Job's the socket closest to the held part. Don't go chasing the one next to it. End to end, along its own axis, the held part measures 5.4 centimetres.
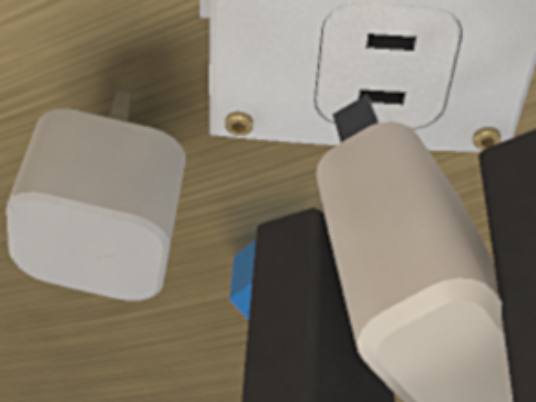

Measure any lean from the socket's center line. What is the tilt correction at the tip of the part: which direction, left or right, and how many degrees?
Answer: Right, 10°
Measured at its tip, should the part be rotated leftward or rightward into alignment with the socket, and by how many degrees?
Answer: Rightward, 10°
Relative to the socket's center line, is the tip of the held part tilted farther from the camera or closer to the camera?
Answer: Farther
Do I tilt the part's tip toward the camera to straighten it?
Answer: Yes.
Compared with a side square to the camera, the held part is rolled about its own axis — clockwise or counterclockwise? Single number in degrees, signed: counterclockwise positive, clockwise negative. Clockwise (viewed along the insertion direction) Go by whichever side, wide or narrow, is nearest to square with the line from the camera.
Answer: 12
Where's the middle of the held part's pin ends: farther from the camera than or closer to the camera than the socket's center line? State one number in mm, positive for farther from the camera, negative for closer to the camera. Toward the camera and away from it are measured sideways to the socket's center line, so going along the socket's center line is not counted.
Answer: 3
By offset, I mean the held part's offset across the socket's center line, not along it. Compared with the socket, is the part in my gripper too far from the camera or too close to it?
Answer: It's too far from the camera.
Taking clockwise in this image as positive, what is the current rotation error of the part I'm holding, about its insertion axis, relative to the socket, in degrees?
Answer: -34°
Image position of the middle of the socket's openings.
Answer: [386, 70]
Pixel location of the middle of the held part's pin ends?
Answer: [370, 134]
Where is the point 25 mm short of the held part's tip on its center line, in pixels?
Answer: [403, 222]
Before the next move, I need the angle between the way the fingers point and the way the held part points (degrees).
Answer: 20
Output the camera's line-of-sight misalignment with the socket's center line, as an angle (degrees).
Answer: 42
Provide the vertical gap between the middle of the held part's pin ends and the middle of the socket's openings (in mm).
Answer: 12
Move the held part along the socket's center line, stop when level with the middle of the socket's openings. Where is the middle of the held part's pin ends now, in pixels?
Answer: [368, 85]
